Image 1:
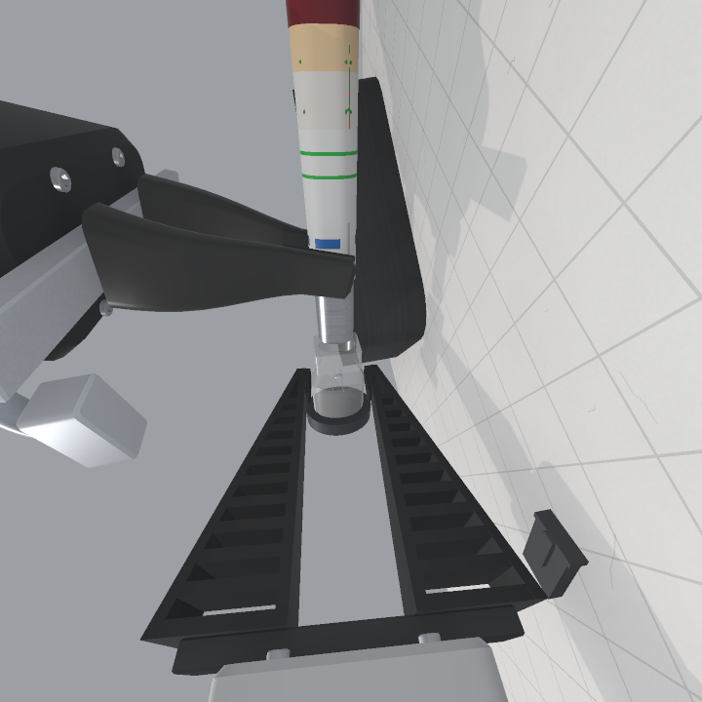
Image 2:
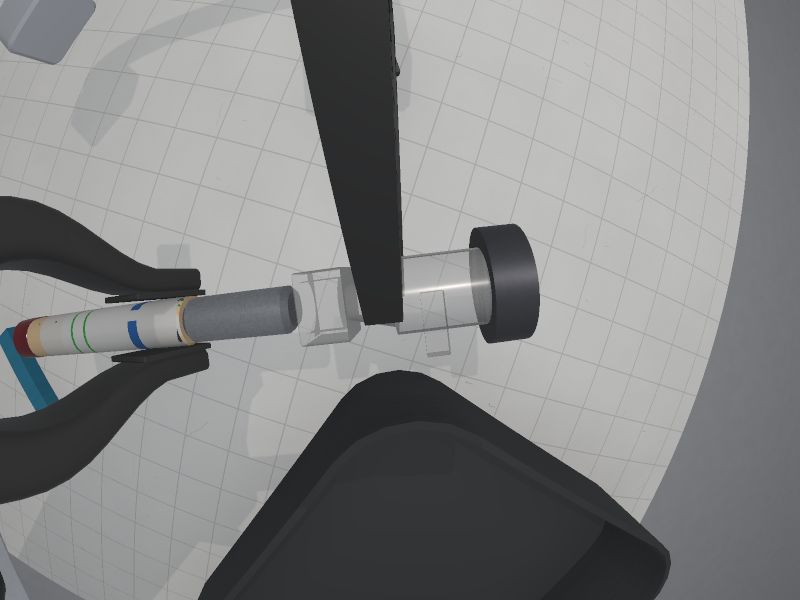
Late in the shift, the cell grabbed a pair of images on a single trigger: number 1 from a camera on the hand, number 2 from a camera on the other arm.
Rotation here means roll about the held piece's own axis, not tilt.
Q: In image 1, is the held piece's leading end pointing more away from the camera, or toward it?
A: toward
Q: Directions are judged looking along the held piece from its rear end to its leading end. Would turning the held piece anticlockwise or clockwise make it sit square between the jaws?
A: anticlockwise
